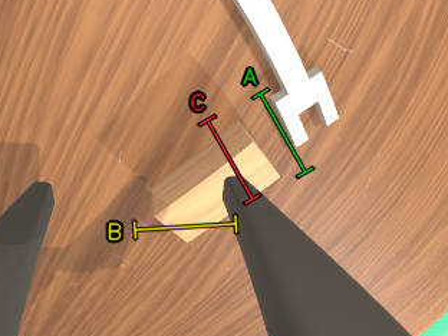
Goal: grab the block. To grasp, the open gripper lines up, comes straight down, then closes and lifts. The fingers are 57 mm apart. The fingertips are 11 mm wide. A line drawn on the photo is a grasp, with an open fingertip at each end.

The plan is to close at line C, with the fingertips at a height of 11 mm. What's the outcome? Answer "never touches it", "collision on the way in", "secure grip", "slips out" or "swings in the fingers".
secure grip
